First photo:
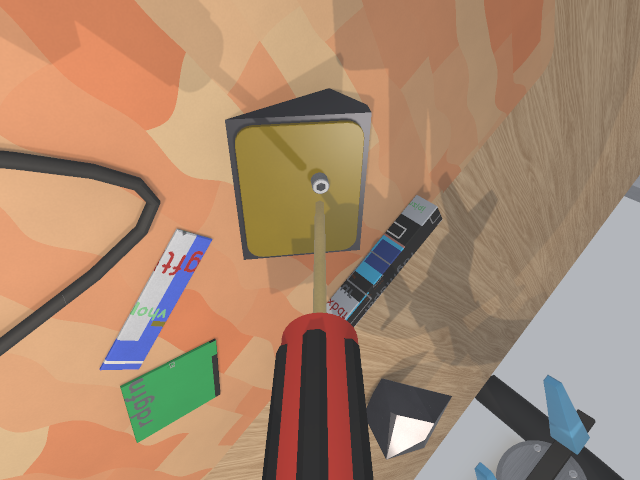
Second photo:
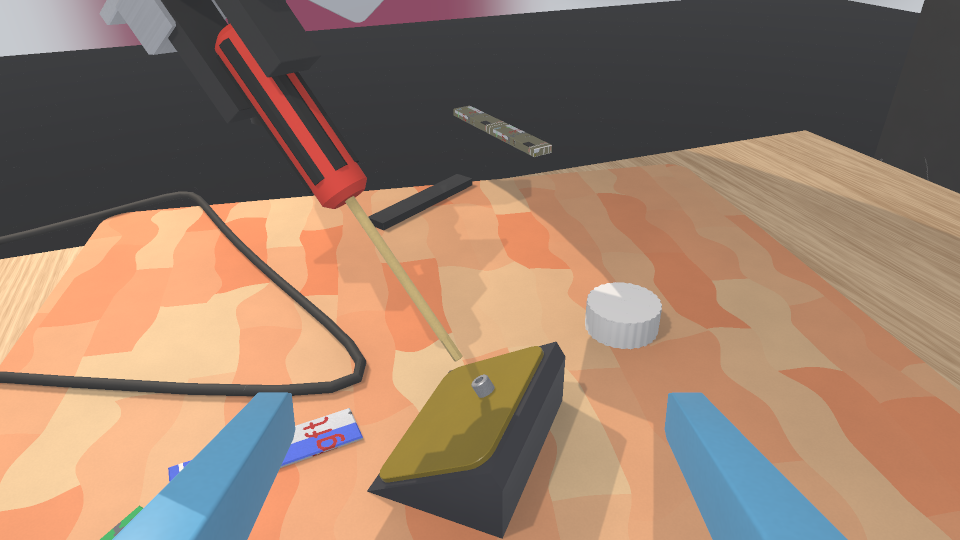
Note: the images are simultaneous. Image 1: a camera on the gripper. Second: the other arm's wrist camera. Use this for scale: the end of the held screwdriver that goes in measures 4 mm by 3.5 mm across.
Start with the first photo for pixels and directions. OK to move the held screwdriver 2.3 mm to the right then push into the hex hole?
Not yet. Swing the held screwdriver's back end 6° to the right and 9° away from the viewer, pivoting on its leading end. Then make that move, and push it straight in.

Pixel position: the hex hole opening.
(321, 187)

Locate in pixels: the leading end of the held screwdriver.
(319, 204)

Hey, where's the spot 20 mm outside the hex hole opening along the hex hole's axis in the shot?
(328, 213)

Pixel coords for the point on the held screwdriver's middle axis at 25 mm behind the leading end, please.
(319, 236)

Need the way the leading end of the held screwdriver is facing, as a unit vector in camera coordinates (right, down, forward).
[0.00, -0.53, 0.85]

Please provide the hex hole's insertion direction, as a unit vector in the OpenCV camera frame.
[-0.14, -0.63, 0.77]

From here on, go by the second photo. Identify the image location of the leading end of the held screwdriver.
(458, 359)

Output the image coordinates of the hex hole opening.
(479, 380)

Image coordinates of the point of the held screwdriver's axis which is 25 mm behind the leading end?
(423, 306)

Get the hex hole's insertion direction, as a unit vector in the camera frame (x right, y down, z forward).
[0.50, 0.82, 0.26]

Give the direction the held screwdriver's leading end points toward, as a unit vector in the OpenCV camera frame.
[0.55, 0.83, 0.08]

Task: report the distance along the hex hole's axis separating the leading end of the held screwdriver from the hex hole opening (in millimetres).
11.9

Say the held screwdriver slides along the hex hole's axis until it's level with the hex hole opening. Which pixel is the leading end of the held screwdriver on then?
(474, 382)

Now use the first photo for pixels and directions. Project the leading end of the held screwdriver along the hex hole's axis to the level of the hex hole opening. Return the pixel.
(316, 188)
